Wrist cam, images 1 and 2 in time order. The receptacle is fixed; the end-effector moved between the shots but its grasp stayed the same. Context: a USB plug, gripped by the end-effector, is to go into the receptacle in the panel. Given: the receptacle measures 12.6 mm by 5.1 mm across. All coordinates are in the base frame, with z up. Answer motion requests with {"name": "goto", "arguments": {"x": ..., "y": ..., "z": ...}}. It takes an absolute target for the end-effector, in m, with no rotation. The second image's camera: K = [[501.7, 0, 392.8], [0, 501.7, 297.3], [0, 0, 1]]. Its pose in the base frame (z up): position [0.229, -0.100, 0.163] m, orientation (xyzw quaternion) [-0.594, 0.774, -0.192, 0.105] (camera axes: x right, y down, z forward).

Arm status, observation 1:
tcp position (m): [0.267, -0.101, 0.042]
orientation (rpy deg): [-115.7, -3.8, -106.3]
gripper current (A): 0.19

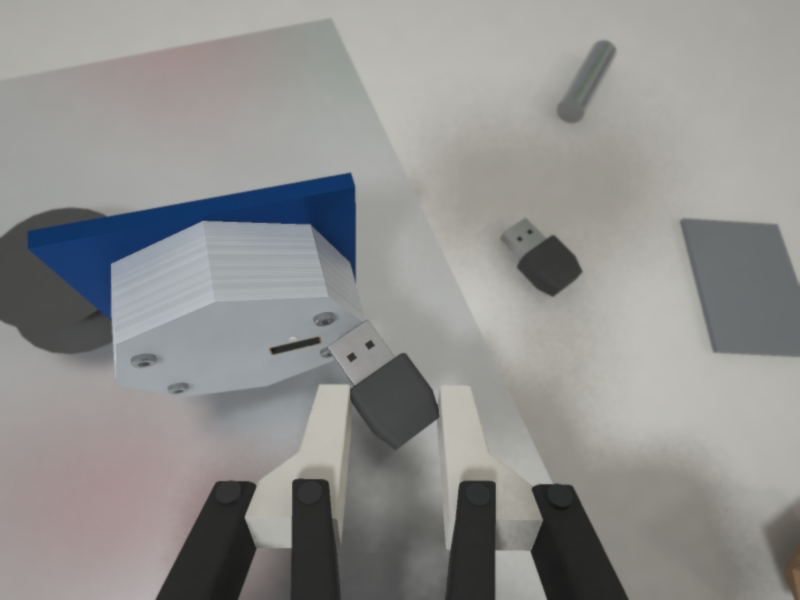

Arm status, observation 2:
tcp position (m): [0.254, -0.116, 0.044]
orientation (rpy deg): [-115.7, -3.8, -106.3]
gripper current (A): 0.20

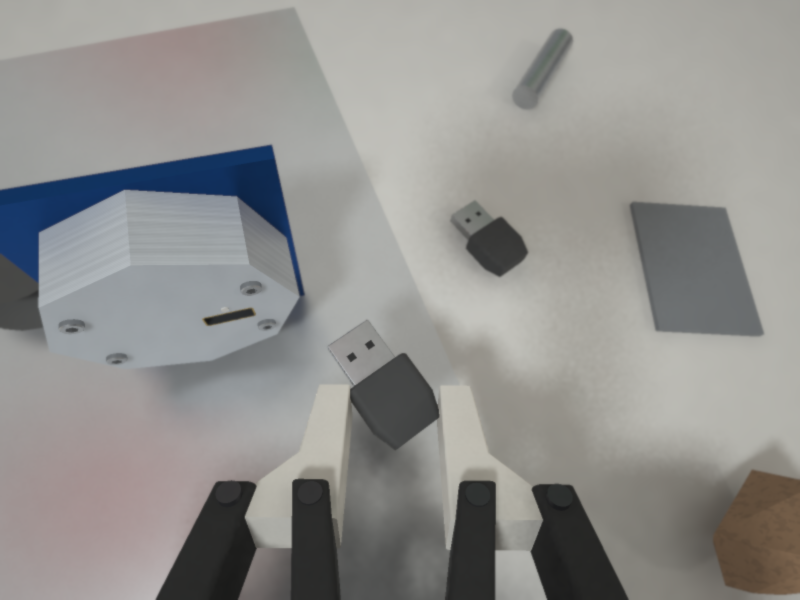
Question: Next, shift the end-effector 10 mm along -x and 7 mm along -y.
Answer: {"name": "goto", "arguments": {"x": 0.244, "y": -0.123, "z": 0.044}}
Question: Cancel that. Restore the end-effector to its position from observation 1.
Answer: {"name": "goto", "arguments": {"x": 0.267, "y": -0.101, "z": 0.042}}
